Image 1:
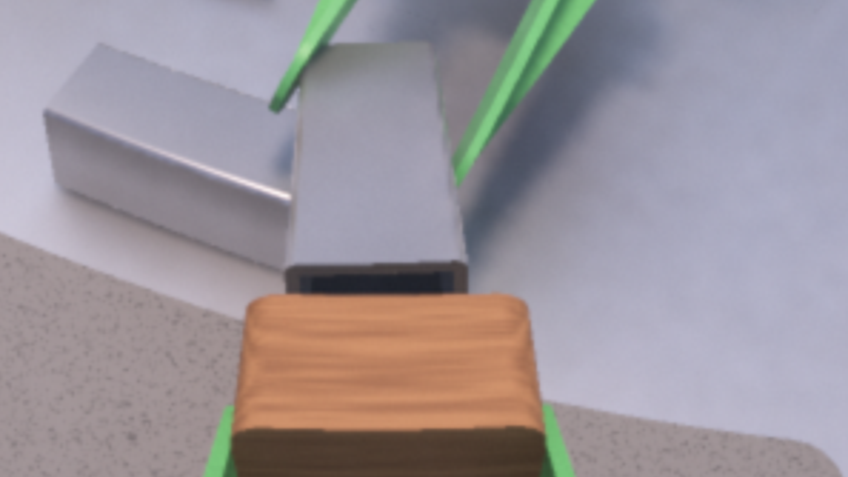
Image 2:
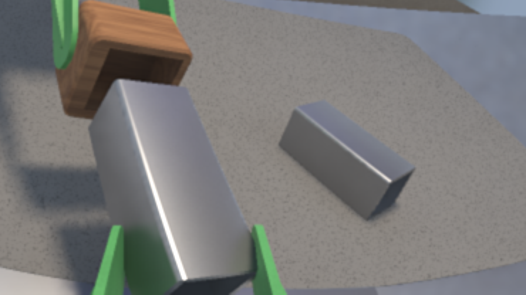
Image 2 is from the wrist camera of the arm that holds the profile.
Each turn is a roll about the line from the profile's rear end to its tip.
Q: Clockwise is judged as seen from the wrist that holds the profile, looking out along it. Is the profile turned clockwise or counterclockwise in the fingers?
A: clockwise
